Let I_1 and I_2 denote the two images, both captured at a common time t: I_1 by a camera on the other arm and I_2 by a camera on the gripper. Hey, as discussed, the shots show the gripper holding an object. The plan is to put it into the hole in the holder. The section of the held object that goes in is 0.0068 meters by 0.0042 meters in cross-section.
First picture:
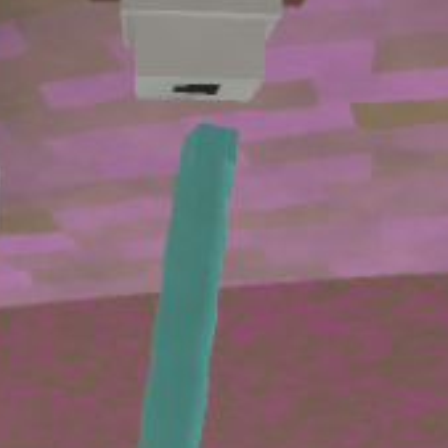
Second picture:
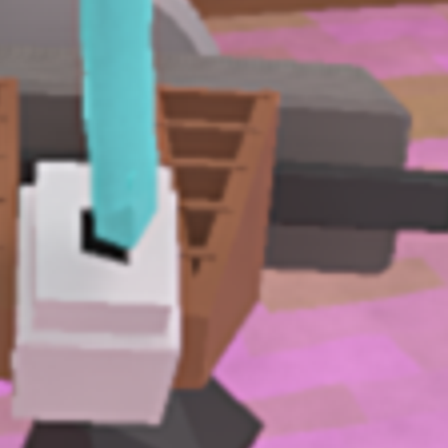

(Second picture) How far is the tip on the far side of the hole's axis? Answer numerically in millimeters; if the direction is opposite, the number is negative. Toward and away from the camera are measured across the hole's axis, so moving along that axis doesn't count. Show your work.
The second picture: tip at [125, 226], hole at [104, 231]
The first picture: tip at [208, 135], hole at [195, 89]
Let g be the gap along the axis, d the offset away from the second picture's camera, and s the offset to the right in the second picture
s ≈ 1.9 mm
In the second picture it looks 0.7 mm out along the axis: 0.54 g + 0.84 d - 0.01 s = 0.7
In the first picture it looks 5.2 mm out along the axis: 0.99 g - 0.15 d + 0.03 s = 5.2
Solving: g = 4.9 mm, d = -2.3 mm
=> -2.3

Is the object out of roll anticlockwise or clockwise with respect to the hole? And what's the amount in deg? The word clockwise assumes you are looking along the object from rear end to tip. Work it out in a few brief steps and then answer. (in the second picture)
Across its tip, its midline runs from [104, 223] to [146, 230]
Matched to the hole, that would run from [103, 227] to [147, 226]
So it's rolled about 21° clockwise
=> clockwise, 21°

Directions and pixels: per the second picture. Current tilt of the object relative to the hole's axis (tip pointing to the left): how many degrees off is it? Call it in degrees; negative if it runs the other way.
-10

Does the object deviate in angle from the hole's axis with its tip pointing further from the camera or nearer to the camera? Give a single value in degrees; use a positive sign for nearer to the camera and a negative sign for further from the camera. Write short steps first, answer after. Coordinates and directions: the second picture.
If it were straight, the object would be seen about 33° from end-on
It's seen about 54° from end-on
Its rear end leans 54 - 33 = 21° further from the camera, so its tip points nearer to the camera
=> 21
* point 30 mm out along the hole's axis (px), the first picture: [191, 360]
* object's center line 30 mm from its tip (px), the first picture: [175, 393]
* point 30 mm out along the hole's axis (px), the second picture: [135, 36]
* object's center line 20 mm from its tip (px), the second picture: [117, 39]
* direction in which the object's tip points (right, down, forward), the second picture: [0.08, 0.75, 0.65]
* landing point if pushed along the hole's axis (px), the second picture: [120, 253]
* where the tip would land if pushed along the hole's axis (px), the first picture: [209, 92]

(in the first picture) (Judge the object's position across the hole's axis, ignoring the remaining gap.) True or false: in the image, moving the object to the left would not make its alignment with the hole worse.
True
